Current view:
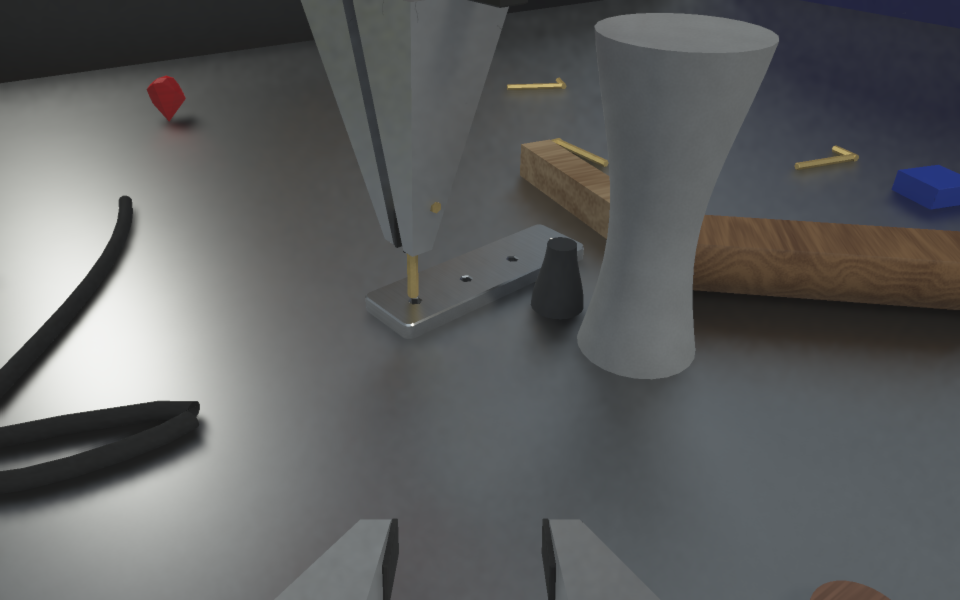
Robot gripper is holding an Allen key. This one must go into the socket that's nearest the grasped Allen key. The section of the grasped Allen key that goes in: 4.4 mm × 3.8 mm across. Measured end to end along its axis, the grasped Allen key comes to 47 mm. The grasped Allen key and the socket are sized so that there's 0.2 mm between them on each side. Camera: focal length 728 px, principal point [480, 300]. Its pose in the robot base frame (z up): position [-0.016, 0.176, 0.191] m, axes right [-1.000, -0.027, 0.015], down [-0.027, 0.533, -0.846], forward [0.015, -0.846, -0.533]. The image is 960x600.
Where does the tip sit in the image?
[413, 296]

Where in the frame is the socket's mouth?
[415, 300]

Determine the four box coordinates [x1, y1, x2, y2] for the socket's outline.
[409, 297, 420, 303]

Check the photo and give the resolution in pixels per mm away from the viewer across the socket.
1.3

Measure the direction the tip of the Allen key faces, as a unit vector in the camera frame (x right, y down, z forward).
[-0.03, 0.85, 0.53]

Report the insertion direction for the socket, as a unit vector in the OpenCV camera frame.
[-0.01, 0.85, 0.53]

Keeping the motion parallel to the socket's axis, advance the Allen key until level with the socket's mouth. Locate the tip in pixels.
[413, 298]

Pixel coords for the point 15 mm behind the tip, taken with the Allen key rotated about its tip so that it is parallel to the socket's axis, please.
[411, 263]

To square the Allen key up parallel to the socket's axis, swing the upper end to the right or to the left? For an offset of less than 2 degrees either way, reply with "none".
none

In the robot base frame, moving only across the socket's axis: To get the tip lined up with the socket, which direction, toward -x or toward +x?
-x

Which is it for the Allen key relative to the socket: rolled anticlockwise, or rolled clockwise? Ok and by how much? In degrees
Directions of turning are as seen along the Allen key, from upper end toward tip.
Can't tell exactly from this view: probably between 26 degrees clockwise and 15 degrees anticlockwise. I'd look again from closer, or from another side.

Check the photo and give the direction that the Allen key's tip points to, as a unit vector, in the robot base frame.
[0.02, 0.01, -1.00]

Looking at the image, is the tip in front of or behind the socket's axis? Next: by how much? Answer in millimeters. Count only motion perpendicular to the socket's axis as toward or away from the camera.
behind, 1.6 mm

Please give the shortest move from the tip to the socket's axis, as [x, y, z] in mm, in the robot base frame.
[-0.9, 1.5, 0.0]

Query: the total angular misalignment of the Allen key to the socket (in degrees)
1 degree
